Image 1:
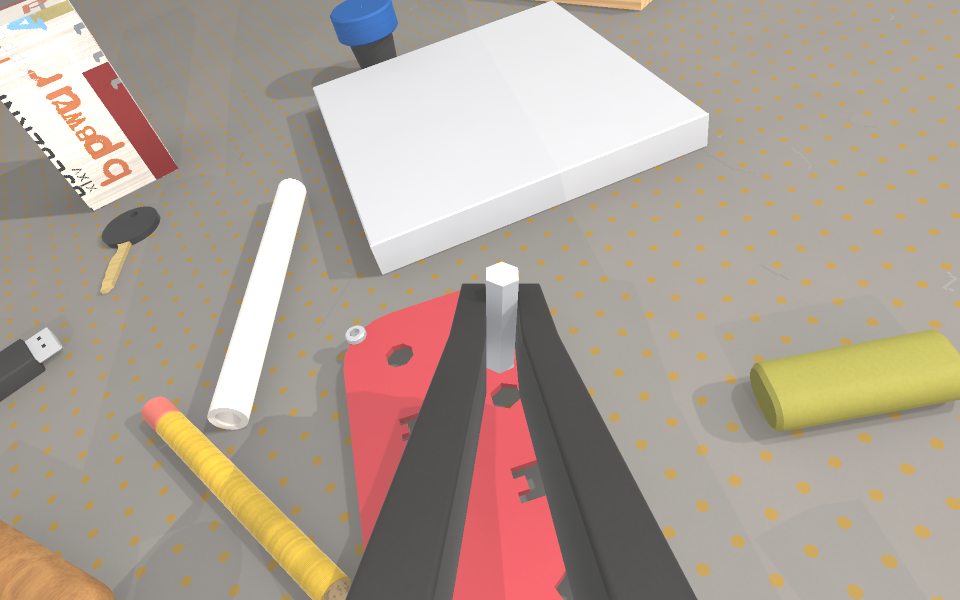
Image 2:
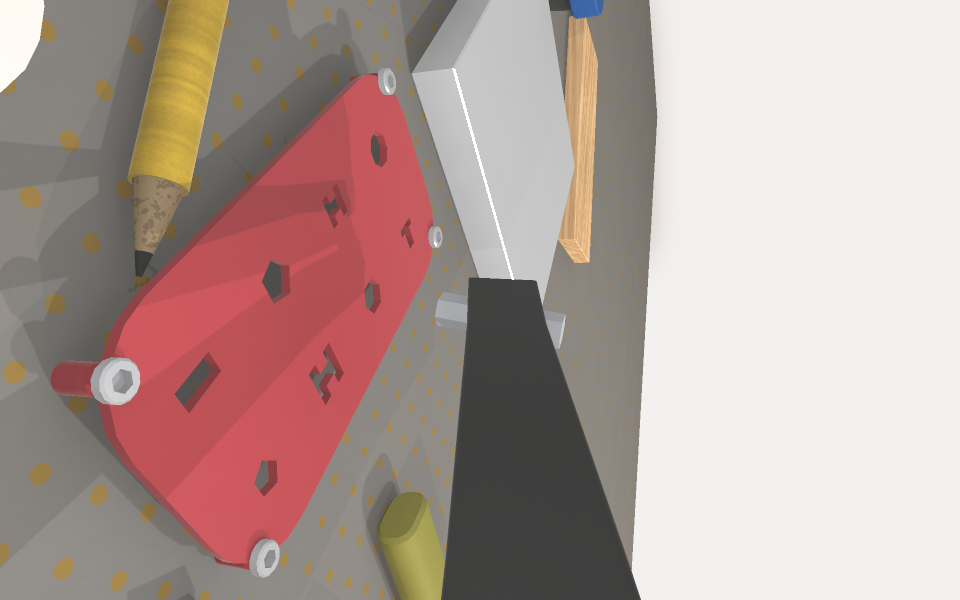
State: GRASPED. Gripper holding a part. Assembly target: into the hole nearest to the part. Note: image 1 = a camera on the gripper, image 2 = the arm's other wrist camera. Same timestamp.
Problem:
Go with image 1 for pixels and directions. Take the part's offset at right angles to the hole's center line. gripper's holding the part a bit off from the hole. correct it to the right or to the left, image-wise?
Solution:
to the left
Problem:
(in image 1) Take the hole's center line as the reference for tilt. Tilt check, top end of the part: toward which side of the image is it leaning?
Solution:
Right
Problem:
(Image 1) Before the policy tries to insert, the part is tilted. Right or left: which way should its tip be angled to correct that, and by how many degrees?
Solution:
Right, 12 degrees
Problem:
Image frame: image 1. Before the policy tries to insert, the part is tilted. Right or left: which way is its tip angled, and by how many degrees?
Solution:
Left, 12 degrees
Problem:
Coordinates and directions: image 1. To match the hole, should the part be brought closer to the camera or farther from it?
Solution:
Farther
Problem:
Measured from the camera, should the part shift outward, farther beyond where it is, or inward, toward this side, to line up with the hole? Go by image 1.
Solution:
Outward
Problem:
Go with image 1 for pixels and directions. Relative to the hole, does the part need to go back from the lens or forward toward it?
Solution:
Back from the lens, 3.4 mm.
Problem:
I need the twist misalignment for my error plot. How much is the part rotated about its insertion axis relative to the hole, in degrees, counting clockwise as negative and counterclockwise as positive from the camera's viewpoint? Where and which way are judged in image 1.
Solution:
-14°
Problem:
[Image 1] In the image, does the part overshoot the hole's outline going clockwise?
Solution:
Yes.
